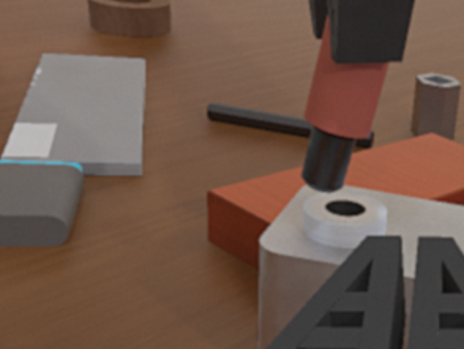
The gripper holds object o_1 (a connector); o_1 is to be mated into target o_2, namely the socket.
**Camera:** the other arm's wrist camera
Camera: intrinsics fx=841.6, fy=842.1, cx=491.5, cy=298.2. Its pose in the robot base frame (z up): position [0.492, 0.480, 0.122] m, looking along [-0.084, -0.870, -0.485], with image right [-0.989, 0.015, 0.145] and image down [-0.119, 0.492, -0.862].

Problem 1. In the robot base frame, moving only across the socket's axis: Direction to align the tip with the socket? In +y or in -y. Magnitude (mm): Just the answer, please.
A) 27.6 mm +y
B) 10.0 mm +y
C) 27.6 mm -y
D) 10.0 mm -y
D

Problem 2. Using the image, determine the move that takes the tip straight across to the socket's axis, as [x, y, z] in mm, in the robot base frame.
[-4.4, -10.0, 0.0]

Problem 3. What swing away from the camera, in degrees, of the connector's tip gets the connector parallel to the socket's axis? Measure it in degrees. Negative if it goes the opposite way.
3

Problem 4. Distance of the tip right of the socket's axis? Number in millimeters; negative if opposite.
-5.6

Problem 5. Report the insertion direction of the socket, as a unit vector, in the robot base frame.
[0.00, 0.00, -1.00]

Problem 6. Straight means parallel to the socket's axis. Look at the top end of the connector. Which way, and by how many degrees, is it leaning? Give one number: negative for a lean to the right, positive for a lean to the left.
-11°

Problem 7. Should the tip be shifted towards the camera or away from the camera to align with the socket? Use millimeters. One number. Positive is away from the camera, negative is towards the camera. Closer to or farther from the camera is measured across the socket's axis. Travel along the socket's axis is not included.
9.4

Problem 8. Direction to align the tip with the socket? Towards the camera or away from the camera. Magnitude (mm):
Away, 9.4 mm

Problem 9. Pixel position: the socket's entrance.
(345, 208)

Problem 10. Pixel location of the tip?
(320, 186)

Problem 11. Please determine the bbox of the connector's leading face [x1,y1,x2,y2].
[305, 180, 335, 193]

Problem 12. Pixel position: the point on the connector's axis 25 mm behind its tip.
(350, 73)

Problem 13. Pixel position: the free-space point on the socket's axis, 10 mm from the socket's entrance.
(348, 167)

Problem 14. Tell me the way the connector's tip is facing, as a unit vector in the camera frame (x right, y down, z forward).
[-0.32, 0.86, 0.40]

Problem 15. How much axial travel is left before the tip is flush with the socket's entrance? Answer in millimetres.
8.8 mm

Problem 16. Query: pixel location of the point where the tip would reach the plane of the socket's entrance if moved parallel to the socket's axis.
(318, 224)
